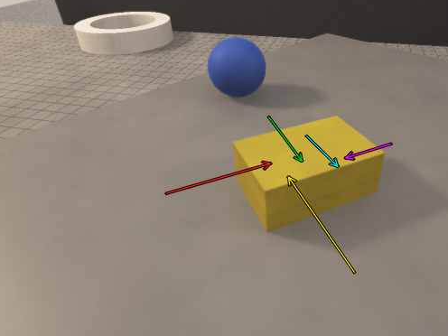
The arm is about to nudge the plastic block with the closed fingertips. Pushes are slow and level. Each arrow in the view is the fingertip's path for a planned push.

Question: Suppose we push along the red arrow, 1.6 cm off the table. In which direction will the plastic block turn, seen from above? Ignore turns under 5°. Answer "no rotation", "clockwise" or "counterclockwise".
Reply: clockwise
